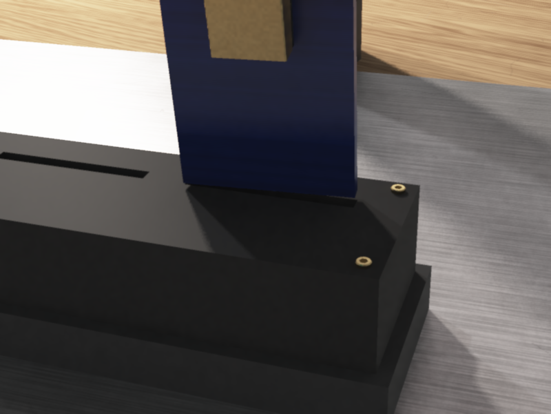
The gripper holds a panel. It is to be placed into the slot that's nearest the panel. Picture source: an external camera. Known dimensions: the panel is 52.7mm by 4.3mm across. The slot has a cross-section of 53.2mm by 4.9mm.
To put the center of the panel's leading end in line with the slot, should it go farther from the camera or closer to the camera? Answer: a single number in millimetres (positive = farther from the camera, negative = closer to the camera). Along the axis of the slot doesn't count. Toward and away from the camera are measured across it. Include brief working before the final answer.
Leading end at (269, 186), slot at (269, 191)
Gap along the axis ≈ 1.6 mm
Pushed straight in, it lands at (269, 191)
Its miss has a component of 0.4 px farther from the camera
Scale that way ≈ 1.57 px/mm
Offset = 0.4 / 1.57 = 0.3 mm
So: -0.3
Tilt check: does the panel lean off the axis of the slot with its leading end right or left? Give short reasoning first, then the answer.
Leading end at (269, 186)
30 mm back along its center line: (262, 97)
If it were straight, that would be at (266, 93)
The difference has a component of 3.4 px left
At about 3.54 px/mm, that's 3.4 / 3.54 = 1.0 mm
Its top leans asin(1.0 / 30) = 2° that way, so its leading end points right
So: Right
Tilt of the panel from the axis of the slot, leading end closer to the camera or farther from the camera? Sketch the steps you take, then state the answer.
If it were straight, the panel would be seen about 62° from end-on
It's seen about 57° from end-on
Its top leans 62 - 57 = 5° closer to the camera, so its leading end points farther from the camera
So: Farther
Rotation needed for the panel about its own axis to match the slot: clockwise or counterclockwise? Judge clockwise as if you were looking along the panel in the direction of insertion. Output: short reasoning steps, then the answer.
Across its leading end, its midline runs from (185, 179) to (356, 194)
Matched to the slot, that would run from (188, 175) to (354, 198)
So it's rolled about 5° counterclockwise
So: Clockwise
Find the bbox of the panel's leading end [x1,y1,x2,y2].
[183, 175, 357, 198]
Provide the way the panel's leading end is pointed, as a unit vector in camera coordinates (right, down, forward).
[0.05, 0.82, 0.57]
